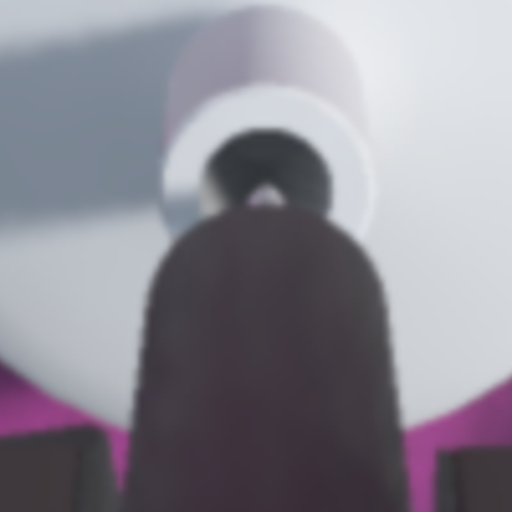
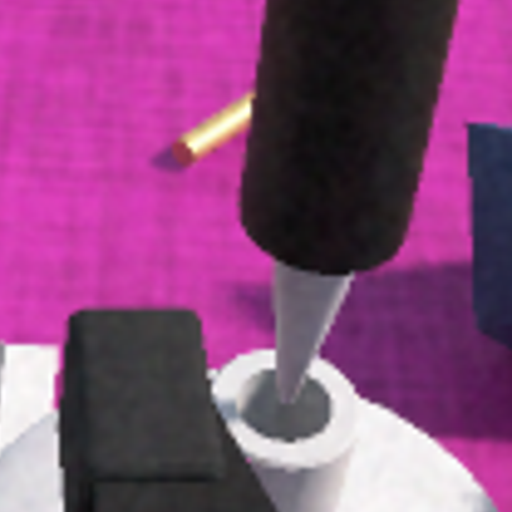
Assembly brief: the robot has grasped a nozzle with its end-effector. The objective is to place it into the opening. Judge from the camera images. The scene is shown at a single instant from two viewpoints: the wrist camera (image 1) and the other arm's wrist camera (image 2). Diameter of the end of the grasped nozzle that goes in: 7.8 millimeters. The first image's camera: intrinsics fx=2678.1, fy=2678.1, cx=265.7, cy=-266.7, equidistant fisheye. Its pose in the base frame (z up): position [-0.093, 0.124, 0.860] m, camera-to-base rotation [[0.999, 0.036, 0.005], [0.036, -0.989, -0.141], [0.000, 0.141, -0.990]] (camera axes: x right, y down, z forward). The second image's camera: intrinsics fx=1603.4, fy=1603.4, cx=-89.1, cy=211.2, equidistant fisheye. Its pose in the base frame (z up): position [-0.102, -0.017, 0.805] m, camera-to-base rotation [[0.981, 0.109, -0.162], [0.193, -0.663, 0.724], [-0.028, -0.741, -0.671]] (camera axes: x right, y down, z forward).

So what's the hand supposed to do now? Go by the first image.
It's lined up and straight, so slide it straight in.
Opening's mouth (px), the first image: (266, 191)
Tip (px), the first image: (266, 199)
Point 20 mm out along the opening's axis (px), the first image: (266, 304)
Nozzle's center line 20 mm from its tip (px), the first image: (266, 313)
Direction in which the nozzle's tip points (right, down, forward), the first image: [0.00, -0.14, 0.99]
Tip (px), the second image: (286, 397)
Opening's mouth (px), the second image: (284, 404)
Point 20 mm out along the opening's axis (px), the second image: (319, 230)
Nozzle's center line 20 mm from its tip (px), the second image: (321, 221)
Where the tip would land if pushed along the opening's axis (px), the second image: (284, 405)
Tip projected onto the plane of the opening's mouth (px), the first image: (266, 193)
